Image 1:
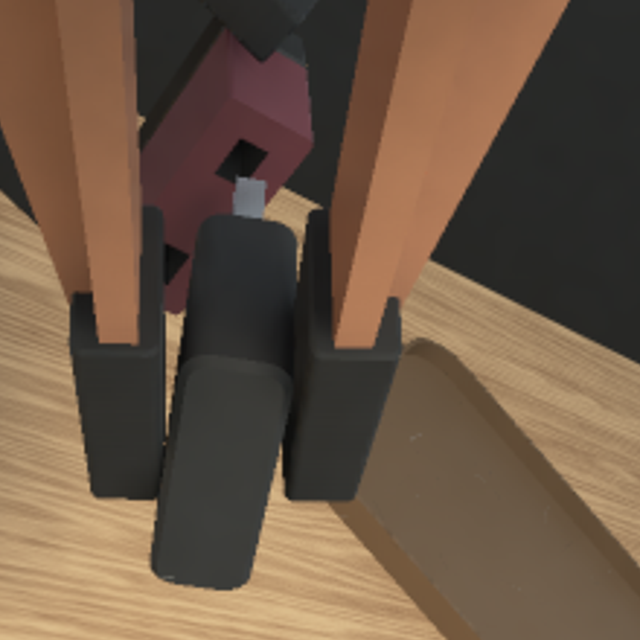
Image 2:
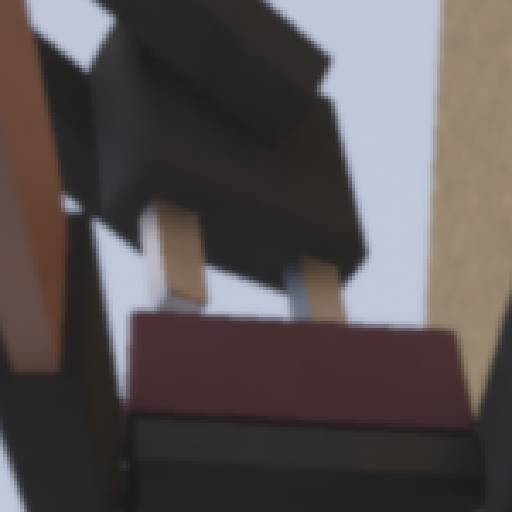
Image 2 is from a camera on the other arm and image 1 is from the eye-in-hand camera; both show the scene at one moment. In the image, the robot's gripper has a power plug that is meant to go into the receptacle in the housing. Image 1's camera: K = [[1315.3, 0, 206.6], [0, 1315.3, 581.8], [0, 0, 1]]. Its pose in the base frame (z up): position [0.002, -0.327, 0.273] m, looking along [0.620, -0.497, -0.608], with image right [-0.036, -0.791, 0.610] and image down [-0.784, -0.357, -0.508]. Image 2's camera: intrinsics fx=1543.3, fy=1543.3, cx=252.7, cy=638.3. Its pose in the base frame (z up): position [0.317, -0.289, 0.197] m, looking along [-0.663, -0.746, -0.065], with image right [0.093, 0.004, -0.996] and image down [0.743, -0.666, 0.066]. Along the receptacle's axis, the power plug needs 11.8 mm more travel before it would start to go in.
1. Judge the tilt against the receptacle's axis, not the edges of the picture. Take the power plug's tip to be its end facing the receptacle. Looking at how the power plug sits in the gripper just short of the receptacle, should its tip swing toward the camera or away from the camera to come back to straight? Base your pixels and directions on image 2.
Its tip should swing 9° toward the camera.
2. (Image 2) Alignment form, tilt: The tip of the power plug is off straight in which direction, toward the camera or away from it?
The tip is off straight by 9° away from the camera.
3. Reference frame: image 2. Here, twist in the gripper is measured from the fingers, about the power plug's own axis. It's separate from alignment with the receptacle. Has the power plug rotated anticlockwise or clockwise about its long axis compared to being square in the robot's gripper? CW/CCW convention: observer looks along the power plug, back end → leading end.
Clockwise
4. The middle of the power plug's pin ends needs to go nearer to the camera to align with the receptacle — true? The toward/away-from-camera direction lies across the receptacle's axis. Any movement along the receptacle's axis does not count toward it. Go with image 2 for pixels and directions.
Yes
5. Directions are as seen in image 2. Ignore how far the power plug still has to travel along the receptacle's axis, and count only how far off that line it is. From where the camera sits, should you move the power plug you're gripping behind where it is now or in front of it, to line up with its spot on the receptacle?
In front
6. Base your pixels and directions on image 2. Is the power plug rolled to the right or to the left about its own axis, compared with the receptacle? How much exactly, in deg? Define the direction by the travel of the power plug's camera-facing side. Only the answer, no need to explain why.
24° right
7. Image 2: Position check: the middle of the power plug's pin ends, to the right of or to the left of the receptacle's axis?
Left
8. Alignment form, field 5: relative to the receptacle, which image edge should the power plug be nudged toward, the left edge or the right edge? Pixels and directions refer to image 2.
Right edge
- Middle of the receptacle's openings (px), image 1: (202, 215)
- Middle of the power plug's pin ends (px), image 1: (236, 265)
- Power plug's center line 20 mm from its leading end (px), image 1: (229, 344)
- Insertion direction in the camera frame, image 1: [-0.01, -0.81, 0.59]
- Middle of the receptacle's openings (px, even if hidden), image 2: (288, 368)
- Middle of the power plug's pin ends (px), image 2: (255, 334)
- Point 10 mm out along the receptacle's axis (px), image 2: (283, 318)
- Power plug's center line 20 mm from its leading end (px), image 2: (238, 226)
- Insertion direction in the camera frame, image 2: [0.04, 0.74, -0.67]
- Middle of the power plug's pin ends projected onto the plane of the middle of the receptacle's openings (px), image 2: (260, 393)
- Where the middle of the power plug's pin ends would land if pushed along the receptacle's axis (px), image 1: (234, 213)
